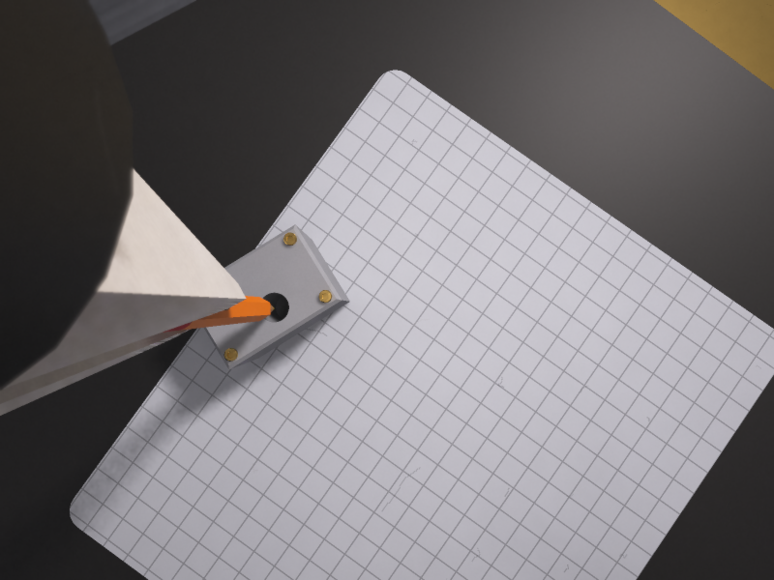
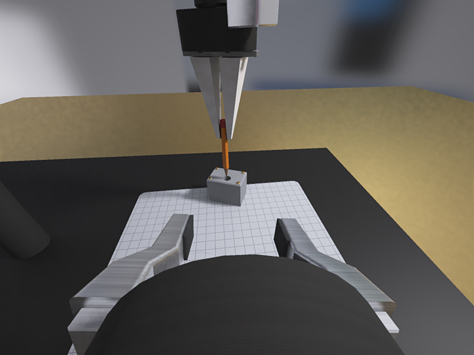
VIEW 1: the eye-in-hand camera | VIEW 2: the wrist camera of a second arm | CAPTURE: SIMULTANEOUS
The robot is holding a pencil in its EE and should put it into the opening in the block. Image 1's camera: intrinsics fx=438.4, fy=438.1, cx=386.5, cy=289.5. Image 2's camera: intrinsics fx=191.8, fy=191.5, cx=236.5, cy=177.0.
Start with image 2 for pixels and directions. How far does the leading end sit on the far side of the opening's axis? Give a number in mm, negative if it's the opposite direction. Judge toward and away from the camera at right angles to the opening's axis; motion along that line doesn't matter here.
-0.3

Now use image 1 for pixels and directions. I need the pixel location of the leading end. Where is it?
[273, 308]

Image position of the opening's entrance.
[274, 307]

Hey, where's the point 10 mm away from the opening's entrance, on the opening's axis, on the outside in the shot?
[268, 307]

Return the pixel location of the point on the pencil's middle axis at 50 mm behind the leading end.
[237, 309]

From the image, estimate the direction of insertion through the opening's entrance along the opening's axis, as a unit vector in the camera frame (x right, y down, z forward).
[0.00, 0.04, 1.00]

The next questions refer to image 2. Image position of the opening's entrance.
[227, 178]

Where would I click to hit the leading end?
[226, 177]

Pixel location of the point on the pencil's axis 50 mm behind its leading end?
[225, 153]

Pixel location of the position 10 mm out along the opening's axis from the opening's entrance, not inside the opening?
[226, 173]

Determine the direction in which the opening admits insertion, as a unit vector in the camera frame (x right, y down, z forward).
[0.01, 0.80, 0.60]

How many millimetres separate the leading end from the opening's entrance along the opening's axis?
1.9 mm

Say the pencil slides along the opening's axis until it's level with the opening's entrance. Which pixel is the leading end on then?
[226, 178]

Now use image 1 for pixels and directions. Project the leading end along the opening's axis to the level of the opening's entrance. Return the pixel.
[274, 308]

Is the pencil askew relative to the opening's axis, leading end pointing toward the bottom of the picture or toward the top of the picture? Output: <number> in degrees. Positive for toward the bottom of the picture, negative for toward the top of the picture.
0
